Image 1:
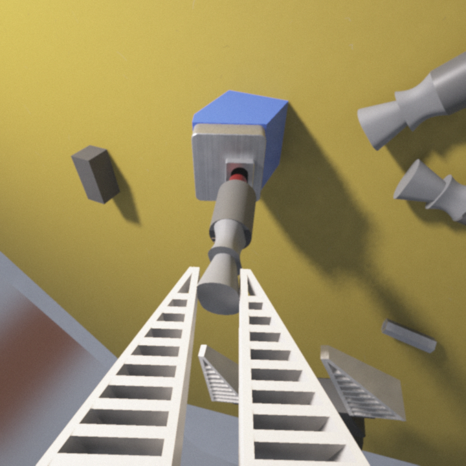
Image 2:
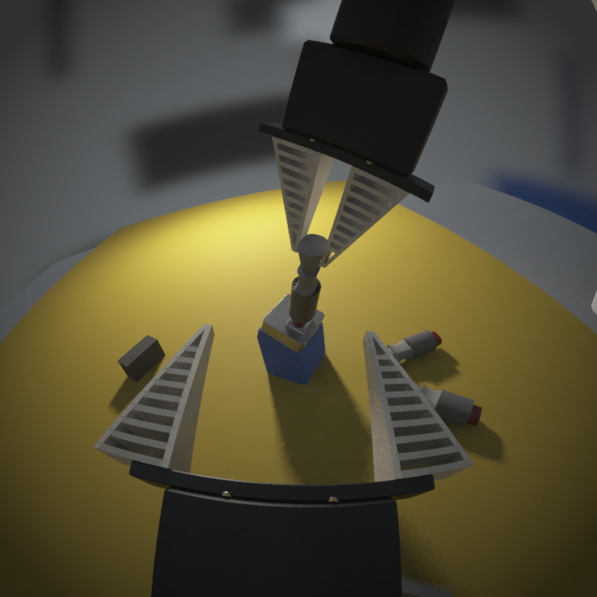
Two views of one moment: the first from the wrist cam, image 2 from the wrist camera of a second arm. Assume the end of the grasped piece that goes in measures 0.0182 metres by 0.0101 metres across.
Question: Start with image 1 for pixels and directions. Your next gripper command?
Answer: Tilt the grasped piece's tail end 6.6° to the right and 5.3° nearer to the camera, pivoting on its tip. Turn it 10.8° clockwise, as seen from its tail end. Shift the grasped piece 1.7 mm nearer to the camera. Then push it straight in.
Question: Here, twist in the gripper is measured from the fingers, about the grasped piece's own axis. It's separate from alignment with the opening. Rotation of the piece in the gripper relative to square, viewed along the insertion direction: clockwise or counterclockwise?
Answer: Counterclockwise
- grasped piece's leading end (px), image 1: [239, 186]
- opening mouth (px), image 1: [239, 180]
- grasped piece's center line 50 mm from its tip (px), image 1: [227, 252]
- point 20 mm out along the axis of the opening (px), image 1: [239, 201]
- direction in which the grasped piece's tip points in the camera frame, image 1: [0.13, -0.75, 0.65]
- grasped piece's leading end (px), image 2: [300, 319]
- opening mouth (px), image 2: [301, 320]
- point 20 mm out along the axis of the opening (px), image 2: [307, 304]
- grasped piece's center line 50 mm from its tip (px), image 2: [308, 274]
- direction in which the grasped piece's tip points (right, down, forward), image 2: [-0.10, 0.70, 0.71]
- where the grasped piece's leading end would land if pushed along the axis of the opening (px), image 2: [300, 321]
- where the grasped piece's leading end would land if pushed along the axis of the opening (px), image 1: [239, 183]
